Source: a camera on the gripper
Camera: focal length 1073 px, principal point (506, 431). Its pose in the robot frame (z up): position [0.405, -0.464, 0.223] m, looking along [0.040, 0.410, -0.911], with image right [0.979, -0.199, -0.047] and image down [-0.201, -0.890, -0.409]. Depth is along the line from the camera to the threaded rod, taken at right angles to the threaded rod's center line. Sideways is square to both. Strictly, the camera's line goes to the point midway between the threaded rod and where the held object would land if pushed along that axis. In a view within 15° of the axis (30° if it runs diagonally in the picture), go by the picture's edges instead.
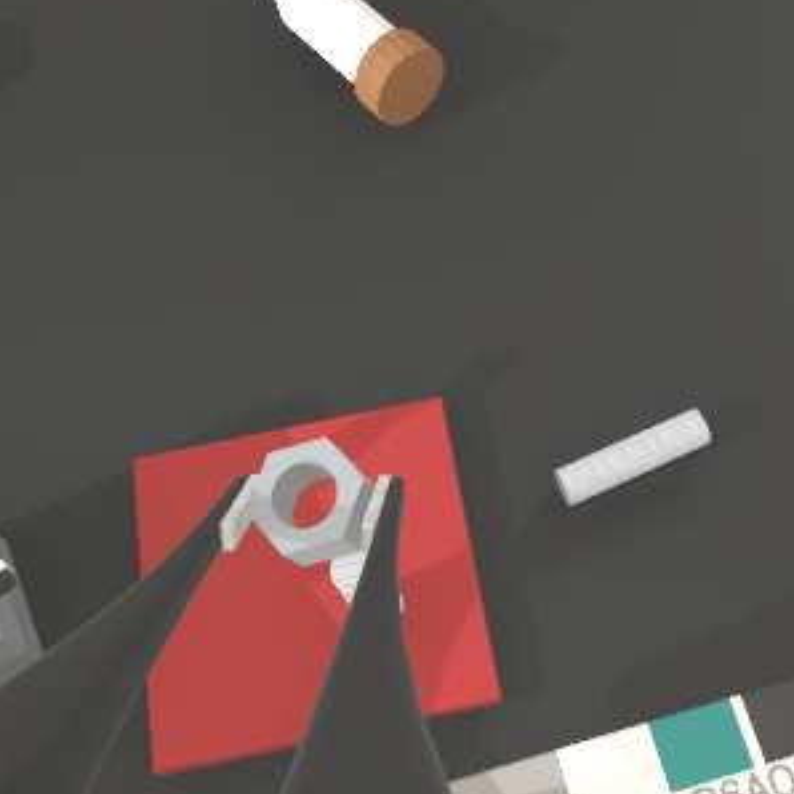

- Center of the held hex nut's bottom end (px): (324, 510)
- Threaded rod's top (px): (356, 567)
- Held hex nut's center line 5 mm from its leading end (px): (312, 501)
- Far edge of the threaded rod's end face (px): (343, 546)
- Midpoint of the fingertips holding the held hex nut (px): (322, 486)
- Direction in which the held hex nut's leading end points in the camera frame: [0.20, 0.33, 0.92]
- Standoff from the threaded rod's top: 33.6 mm
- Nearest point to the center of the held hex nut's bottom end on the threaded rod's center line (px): (318, 503)
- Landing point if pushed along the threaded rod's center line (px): (361, 573)
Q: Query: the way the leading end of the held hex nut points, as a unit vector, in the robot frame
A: [0.17, 0.05, -0.99]
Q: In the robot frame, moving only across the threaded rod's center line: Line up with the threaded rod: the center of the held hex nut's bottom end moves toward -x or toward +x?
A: -x
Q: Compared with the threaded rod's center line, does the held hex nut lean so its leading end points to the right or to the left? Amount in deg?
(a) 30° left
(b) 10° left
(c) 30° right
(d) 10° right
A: d
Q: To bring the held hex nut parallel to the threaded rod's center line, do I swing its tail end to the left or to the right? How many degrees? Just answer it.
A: Right, 10°
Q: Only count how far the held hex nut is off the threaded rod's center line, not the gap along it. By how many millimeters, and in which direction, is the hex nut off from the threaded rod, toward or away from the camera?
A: 1.5 mm toward the camera
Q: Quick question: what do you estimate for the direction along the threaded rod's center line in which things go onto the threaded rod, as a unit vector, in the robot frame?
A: [0.00, 0.00, -1.00]
